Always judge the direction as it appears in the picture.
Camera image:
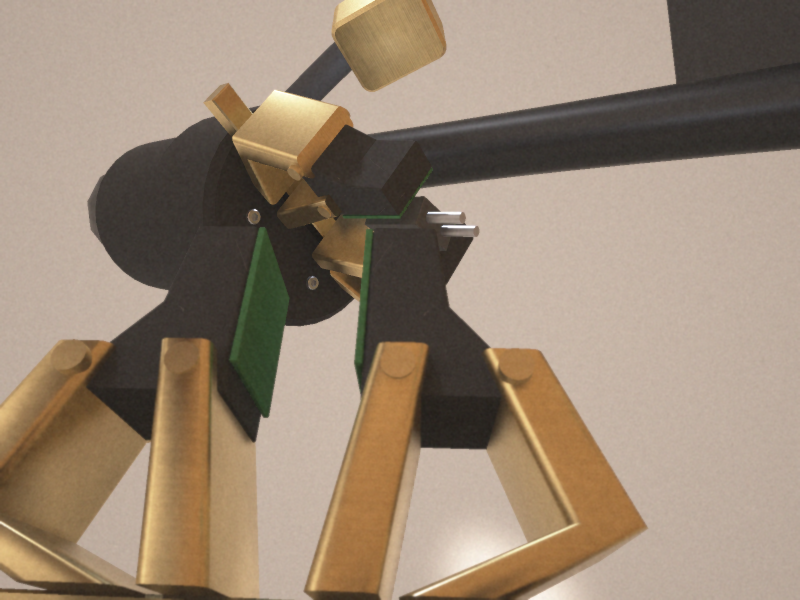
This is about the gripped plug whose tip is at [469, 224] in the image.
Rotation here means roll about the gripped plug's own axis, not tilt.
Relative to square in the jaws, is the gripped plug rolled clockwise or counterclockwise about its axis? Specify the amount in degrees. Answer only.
16.8° counterclockwise
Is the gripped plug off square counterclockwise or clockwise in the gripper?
counterclockwise
